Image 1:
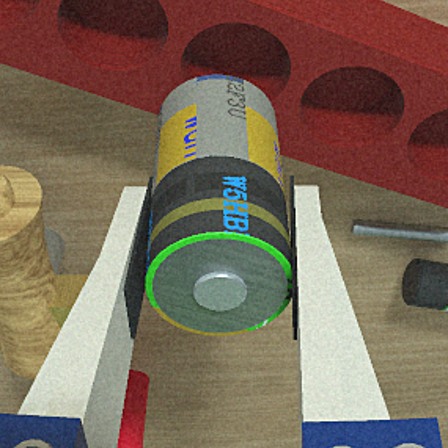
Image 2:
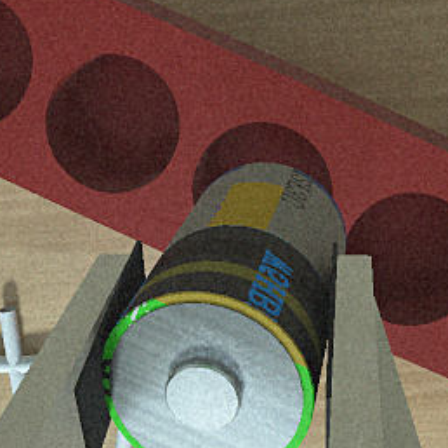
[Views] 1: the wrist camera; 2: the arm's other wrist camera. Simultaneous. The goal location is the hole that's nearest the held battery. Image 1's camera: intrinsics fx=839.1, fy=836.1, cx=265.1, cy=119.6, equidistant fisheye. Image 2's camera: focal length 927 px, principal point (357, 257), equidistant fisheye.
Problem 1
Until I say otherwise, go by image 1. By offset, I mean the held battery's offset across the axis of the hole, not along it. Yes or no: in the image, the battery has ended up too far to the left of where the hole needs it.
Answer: Yes
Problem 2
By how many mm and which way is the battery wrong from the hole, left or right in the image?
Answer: 3.6 mm left
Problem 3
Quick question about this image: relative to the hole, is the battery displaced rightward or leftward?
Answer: It's displaced leftward.
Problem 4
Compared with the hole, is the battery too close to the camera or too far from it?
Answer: Too close
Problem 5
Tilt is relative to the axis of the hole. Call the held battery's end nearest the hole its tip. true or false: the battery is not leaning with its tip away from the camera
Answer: false
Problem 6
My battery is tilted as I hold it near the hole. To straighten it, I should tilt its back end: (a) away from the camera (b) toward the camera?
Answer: a
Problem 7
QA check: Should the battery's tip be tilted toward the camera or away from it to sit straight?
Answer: The tip should be tilted 6° toward the camera.
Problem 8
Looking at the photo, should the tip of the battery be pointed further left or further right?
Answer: It should be pointed further right.
